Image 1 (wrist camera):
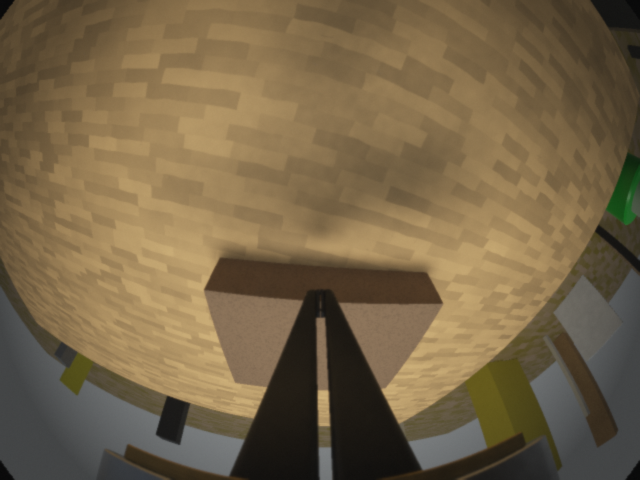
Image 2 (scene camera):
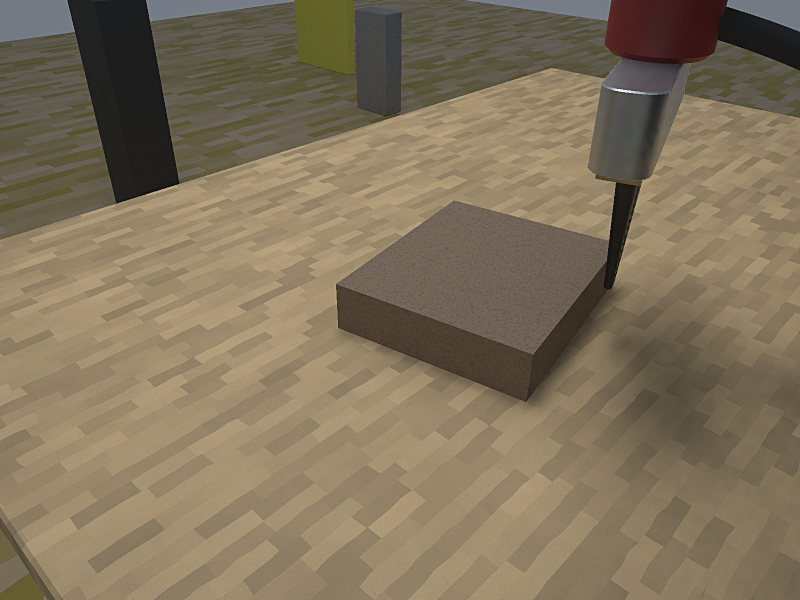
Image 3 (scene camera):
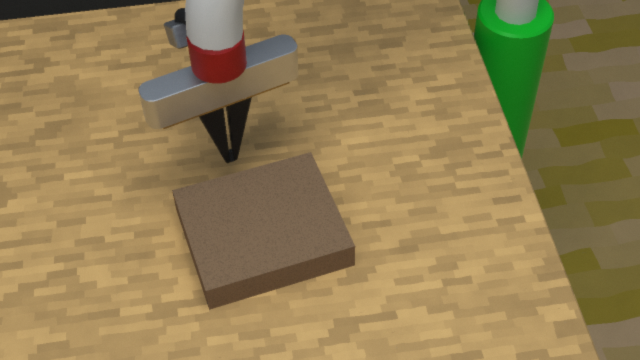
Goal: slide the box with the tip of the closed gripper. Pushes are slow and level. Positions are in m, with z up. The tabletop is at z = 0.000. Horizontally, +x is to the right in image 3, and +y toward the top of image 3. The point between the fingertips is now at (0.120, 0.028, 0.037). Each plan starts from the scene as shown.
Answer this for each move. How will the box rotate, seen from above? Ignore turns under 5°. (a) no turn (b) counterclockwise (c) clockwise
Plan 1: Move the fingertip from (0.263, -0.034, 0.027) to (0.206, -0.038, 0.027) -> a
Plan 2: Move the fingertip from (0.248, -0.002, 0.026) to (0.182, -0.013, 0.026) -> b
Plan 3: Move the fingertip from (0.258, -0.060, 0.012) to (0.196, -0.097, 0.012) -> c
